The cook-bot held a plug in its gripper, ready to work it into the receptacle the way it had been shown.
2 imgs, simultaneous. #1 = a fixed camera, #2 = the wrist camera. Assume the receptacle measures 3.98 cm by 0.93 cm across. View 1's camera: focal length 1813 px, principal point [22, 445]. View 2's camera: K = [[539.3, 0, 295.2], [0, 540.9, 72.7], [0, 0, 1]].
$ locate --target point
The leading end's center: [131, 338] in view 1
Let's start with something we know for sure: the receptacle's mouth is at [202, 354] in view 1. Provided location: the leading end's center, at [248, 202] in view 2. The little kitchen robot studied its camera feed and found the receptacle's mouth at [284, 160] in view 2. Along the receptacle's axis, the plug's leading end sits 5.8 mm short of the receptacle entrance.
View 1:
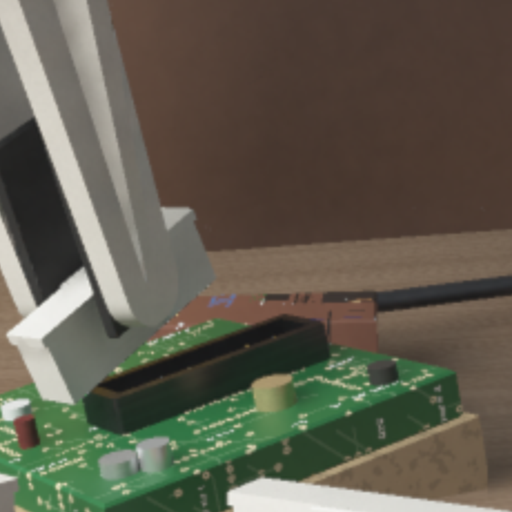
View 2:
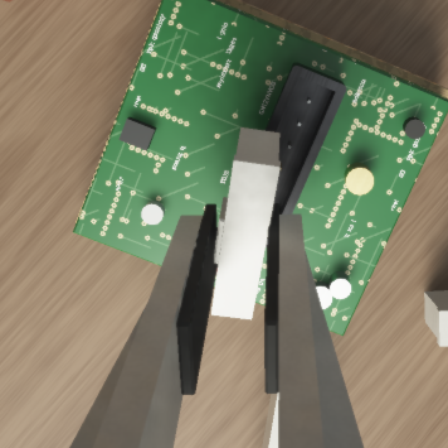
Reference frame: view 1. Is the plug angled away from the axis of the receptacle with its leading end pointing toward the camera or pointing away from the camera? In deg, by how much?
away, 12.1 degrees

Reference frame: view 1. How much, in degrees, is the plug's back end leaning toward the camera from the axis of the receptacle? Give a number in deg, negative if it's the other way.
12.1

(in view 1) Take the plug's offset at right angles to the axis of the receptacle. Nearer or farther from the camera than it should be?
nearer

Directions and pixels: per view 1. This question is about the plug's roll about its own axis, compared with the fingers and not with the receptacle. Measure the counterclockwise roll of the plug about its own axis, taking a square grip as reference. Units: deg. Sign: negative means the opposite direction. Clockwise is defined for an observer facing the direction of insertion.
-9.1
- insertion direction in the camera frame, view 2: [-0.02, -0.14, 0.99]
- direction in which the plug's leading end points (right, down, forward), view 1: [0.39, 0.79, 0.46]
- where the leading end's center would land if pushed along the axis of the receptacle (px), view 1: [138, 369]

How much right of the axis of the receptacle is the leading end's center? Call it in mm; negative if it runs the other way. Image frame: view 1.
-11.7

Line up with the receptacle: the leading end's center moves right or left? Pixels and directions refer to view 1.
right
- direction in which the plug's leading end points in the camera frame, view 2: [-0.01, -0.41, 0.91]
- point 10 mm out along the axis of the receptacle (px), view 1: [191, 300]

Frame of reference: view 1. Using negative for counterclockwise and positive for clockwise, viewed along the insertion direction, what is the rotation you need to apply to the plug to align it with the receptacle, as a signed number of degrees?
+13.4°

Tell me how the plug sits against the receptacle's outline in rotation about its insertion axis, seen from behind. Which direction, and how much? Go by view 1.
Counterclockwise, 13.4 degrees

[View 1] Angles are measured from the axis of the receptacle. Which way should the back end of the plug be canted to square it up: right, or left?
It should be canted right.
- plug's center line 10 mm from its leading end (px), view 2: [245, 231]
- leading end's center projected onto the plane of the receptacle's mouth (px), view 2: [250, 193]
